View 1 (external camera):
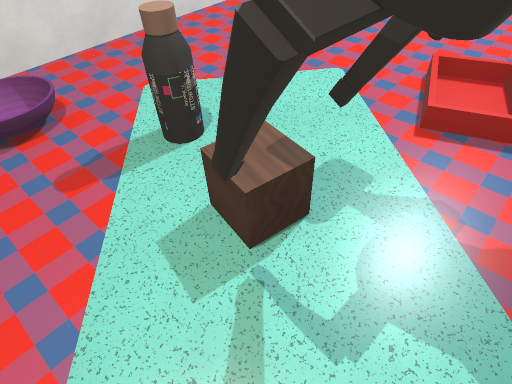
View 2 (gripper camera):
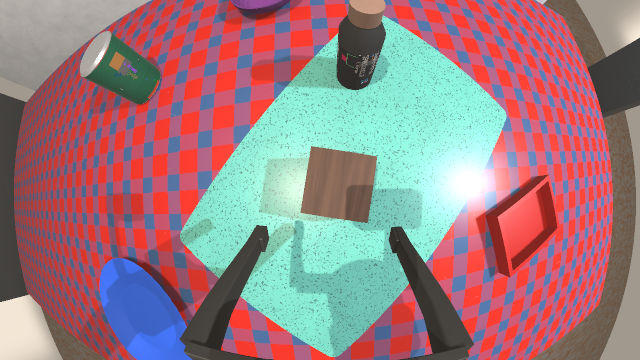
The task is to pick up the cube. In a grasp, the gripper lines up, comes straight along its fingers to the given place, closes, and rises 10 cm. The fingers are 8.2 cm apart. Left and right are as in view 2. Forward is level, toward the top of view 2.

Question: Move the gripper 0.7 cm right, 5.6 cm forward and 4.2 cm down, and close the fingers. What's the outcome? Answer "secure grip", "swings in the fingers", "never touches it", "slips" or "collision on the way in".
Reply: secure grip
